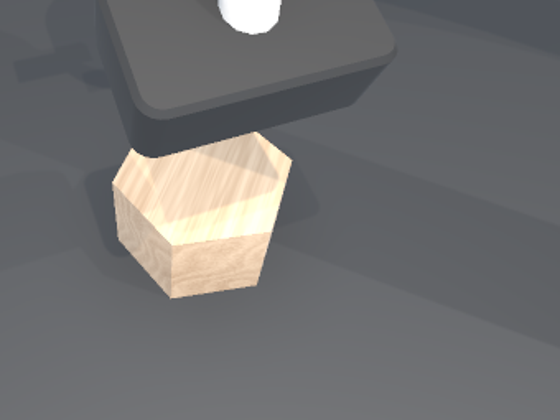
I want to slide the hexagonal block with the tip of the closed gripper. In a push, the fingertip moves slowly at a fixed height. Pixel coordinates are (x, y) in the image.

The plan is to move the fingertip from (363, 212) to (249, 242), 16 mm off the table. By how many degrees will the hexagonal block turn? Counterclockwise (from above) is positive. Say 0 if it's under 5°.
-16
